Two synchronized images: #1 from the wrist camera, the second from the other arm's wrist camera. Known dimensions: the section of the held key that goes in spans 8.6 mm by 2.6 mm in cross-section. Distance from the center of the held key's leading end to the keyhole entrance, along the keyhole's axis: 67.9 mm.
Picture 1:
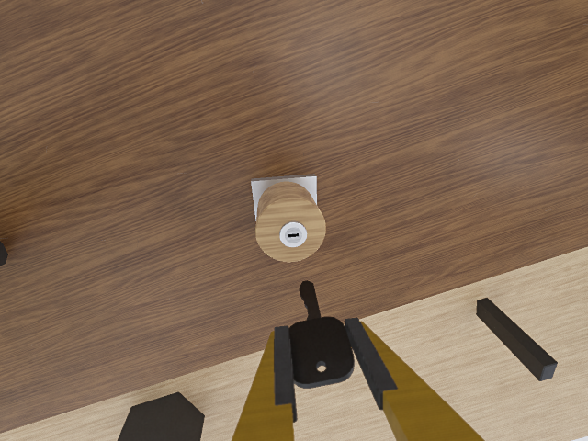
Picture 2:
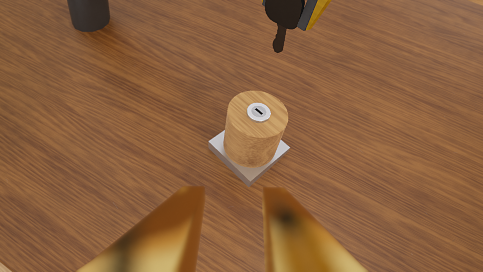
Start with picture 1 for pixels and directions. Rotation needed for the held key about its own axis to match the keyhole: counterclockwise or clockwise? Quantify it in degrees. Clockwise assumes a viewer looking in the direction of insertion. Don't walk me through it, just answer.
7 degrees clockwise
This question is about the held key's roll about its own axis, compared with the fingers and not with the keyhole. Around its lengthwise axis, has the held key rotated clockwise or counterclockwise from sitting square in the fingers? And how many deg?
7 degrees counterclockwise
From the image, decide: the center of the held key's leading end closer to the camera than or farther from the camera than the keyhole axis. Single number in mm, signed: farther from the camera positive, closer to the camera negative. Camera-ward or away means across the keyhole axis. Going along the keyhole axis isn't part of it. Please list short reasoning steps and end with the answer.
Picture 1: tip at [305, 282], keyhole at [293, 235]
Picture 2: tip at [276, 51], keyhole at [258, 111]
Let g be the gap along the axis, d the offset away from picture 1's camera, and s the offset to the right in picture 1
s ≈ 0.4 mm
In picture 1 it looks 27.2 mm out along the axis: 0.45 g + 0.9 d = 27.2
In picture 2 it looks 47.8 mm out along the axis: 0.67 g - 0.68 d - 0.29 s = 47.8
Solving: g = 67.8 mm, d = -3.7 mm
Answer: -3.7
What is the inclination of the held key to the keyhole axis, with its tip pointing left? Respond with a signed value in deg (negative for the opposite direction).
-2
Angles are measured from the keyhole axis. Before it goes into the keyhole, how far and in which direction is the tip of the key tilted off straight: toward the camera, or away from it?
8° toward the camera
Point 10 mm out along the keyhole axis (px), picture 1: [294, 240]
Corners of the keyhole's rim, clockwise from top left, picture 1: [288, 234], [298, 233], [298, 236], [288, 237]
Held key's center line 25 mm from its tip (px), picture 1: [312, 320]
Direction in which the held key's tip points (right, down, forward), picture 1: [-0.10, -0.50, 0.86]
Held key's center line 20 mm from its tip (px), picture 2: [280, 30]
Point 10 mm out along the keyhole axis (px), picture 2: [260, 104]
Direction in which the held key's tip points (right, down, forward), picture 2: [-0.01, 0.52, 0.86]
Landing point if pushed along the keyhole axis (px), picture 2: [261, 109]
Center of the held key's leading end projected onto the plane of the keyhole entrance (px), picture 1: [293, 231]
